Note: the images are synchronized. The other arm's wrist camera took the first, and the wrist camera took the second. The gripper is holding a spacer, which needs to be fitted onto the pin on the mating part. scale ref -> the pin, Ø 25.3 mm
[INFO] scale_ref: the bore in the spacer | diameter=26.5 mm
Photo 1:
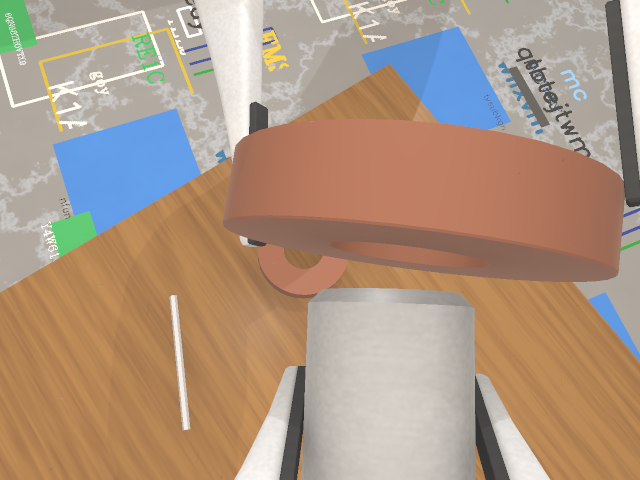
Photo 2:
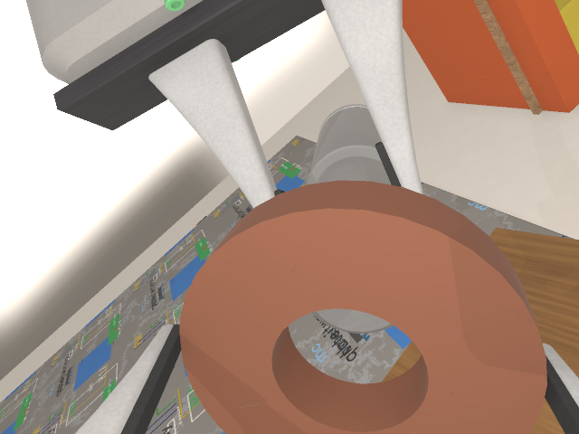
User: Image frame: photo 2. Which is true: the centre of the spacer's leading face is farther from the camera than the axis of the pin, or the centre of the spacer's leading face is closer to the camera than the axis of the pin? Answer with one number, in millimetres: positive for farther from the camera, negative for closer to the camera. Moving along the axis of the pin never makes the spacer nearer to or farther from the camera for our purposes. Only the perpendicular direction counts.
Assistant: +5.4

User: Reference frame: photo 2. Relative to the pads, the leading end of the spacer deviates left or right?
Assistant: right

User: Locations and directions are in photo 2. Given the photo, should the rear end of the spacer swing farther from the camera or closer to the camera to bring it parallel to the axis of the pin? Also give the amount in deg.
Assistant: closer, 1°

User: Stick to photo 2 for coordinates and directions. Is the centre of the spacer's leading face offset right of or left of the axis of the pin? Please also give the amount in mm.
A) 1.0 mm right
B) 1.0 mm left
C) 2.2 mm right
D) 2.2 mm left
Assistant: B

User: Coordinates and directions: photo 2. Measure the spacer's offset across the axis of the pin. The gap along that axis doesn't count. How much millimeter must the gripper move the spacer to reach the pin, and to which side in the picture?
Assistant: 1.0 mm to the right

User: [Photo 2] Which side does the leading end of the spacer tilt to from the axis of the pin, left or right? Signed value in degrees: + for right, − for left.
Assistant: +7
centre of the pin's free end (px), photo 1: (389, 292)
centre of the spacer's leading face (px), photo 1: (407, 255)
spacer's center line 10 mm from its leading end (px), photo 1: (414, 196)
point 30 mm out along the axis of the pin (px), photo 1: (392, 108)
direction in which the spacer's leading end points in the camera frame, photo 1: [-0.14, 0.98, -0.11]
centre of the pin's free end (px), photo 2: (359, 287)
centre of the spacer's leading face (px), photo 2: (355, 329)
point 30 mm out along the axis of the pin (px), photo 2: (362, 400)
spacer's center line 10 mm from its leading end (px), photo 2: (348, 365)
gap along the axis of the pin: 6.5 mm
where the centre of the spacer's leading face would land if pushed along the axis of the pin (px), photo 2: (354, 310)
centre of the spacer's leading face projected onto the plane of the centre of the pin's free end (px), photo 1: (406, 294)
